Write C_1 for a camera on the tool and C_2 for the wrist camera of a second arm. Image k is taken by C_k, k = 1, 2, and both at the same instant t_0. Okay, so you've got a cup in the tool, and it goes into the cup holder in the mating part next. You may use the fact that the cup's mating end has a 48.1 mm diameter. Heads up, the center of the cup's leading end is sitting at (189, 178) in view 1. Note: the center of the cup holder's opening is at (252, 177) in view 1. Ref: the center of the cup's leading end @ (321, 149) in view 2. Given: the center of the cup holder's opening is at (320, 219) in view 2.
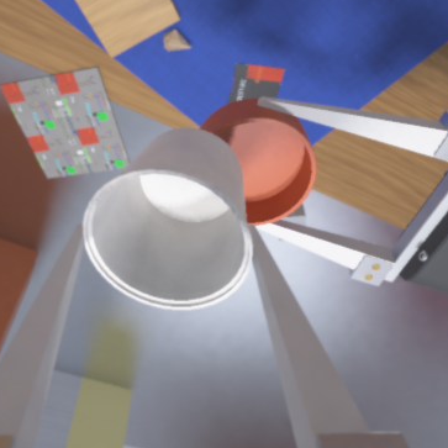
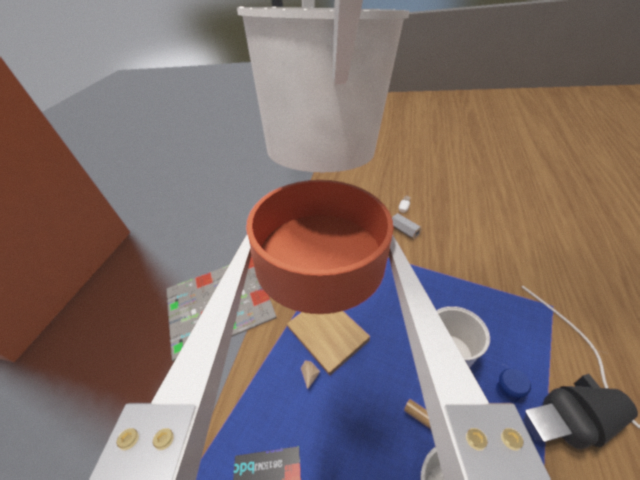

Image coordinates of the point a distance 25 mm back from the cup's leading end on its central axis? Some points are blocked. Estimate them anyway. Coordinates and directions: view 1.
(179, 207)
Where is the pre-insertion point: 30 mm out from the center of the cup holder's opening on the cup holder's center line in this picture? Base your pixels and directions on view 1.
(257, 212)
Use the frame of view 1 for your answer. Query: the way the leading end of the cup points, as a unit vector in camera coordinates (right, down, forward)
[0.21, -0.57, 0.79]
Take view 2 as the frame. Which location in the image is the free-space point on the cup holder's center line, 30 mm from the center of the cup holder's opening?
(320, 153)
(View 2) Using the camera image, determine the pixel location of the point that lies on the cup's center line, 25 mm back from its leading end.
(322, 90)
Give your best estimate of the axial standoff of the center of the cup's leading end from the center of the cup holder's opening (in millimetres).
15.2
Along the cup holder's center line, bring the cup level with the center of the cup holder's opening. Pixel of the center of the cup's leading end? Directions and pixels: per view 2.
(320, 178)
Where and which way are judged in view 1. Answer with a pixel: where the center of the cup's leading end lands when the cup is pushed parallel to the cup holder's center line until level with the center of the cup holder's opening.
(191, 162)
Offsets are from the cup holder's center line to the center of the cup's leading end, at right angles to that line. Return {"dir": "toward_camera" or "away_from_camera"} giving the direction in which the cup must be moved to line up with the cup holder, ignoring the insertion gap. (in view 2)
{"dir": "toward_camera"}
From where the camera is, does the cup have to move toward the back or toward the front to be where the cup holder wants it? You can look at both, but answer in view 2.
front
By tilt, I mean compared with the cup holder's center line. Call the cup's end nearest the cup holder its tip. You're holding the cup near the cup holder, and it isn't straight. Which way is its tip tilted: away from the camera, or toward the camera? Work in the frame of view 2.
toward
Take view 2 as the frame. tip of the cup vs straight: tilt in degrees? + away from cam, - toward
-7.0°
